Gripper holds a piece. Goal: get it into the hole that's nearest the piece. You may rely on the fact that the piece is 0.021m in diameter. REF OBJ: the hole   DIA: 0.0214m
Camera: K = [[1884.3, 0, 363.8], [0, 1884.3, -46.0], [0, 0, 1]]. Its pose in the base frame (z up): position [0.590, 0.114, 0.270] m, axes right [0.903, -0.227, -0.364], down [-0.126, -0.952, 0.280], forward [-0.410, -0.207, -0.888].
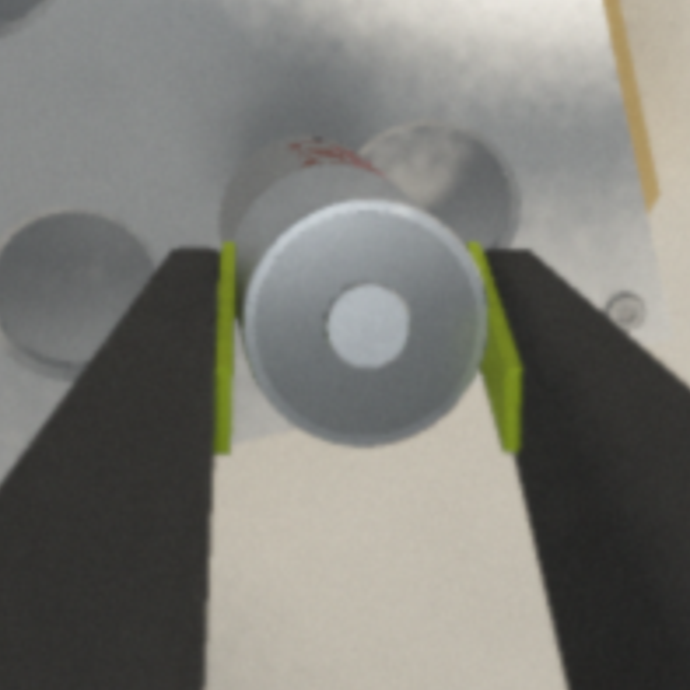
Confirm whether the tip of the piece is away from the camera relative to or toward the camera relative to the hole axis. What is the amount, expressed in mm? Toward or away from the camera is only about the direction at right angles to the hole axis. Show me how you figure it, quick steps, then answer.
Tip at (305, 222), hole at (428, 209)
Gap along the axis ≈ 10.8 mm
Pushed straight in, it lands at (303, 193)
Its miss has a component of 37.3 px toward the camera
Scale that way ≈ 7.5 px/mm
Offset = 37.3 / 7.5 = 5.0 mm
Answer: Toward, 5.0 mm
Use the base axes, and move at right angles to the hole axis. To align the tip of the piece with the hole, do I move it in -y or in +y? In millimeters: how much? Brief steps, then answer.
Move right ≈ 15.4 mm, along [0.90, -0.07, -0.43]
Move away from the camera ≈ 5.0 mm, along [-0.06, -1.00, 0.03]
y: 15.4 × -0.07 + 5.0 × -1.0 = -6.1 mm
Answer: -y, 6.1 mm
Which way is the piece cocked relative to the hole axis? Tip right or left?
Left
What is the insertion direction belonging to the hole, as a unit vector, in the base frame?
[-0.43, 0.00, -0.90]
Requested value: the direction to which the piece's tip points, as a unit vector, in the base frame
[-0.51, -0.20, -0.84]
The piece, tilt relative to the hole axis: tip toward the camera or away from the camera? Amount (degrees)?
Away, 12°
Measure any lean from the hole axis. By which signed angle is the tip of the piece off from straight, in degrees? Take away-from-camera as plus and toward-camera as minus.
+12°
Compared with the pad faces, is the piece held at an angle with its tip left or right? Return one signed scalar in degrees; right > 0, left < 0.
-3
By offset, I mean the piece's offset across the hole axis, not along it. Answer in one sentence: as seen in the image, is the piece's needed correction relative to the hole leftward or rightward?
Its needed correction is rightward.
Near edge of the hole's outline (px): (415, 129)
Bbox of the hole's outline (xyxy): [345, 128, 512, 287]
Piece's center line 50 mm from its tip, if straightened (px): (318, 400)
